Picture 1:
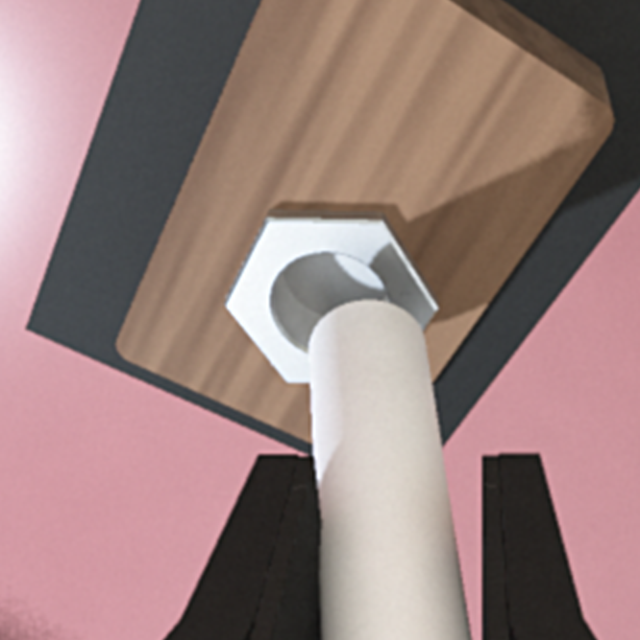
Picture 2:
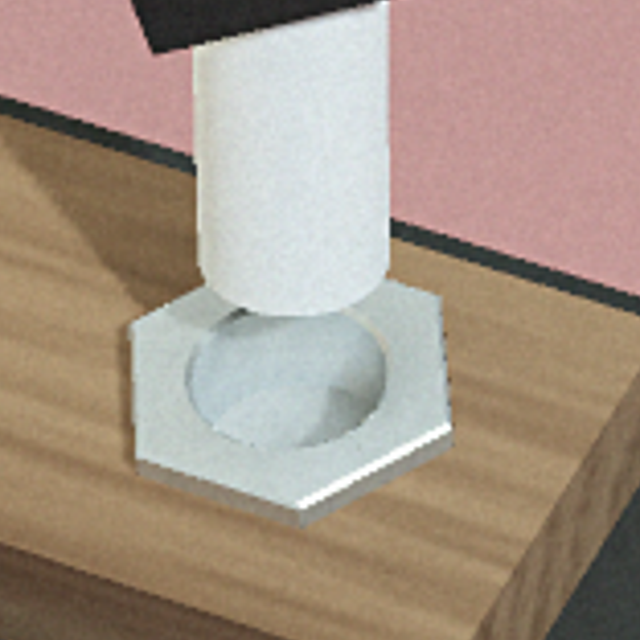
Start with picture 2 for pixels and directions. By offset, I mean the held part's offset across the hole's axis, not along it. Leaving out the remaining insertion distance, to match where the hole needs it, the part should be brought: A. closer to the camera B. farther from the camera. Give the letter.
A

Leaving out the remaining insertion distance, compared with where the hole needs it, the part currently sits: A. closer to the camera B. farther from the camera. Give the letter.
B

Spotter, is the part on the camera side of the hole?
No

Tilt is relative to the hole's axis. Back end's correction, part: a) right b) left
b

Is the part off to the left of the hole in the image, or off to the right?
It's off to the right.

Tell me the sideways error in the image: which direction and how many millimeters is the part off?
Right, 1 mm

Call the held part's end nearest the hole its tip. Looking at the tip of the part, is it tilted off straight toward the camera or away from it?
Toward

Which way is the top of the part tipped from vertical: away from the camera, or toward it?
away
